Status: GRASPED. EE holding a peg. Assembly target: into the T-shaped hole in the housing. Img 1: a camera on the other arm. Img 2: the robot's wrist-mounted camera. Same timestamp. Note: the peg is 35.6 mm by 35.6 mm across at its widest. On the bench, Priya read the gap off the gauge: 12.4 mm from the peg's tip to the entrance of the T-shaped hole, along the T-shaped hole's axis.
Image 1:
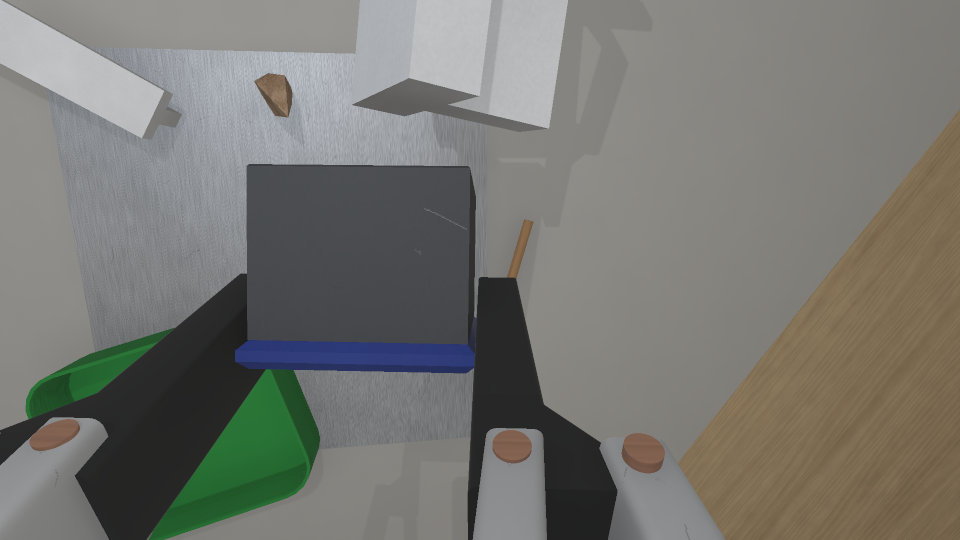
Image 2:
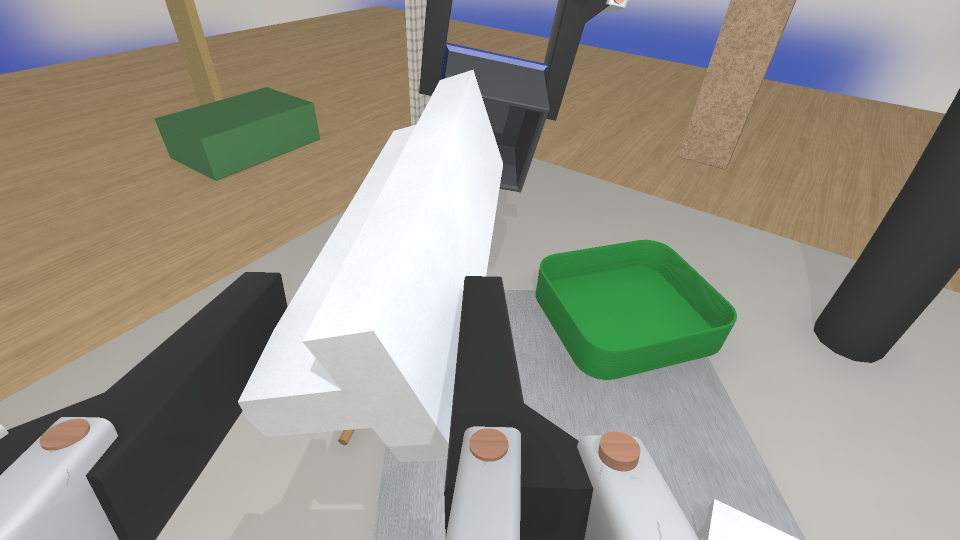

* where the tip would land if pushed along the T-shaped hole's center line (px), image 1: (460, 175)
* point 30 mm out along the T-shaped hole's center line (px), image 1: (383, 46)
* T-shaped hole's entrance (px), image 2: (485, 145)
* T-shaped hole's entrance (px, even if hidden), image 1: (382, 182)
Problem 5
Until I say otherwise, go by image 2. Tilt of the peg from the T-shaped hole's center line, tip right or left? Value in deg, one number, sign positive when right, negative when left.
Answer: 6
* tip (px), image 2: (443, 132)
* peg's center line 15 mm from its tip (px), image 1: (470, 34)
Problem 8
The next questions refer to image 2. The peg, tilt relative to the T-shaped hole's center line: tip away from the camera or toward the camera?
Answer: away
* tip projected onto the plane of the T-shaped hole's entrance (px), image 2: (445, 115)
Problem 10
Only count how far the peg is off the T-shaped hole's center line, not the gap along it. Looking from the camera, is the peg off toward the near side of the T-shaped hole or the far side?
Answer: Near side
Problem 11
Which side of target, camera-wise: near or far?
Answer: Near.
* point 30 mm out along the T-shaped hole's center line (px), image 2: (485, 191)
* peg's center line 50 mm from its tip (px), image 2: (413, 205)
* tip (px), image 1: (461, 113)
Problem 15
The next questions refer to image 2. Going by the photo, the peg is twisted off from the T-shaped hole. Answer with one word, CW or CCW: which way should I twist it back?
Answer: CW
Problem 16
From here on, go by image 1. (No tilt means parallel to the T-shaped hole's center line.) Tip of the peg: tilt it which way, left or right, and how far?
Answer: 6° to the right
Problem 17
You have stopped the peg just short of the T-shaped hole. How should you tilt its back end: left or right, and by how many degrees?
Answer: Left, 6°
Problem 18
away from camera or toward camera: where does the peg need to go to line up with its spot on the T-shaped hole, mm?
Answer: away from camera, 12.3 mm
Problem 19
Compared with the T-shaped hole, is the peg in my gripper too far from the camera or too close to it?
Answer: It's too close to the camera.
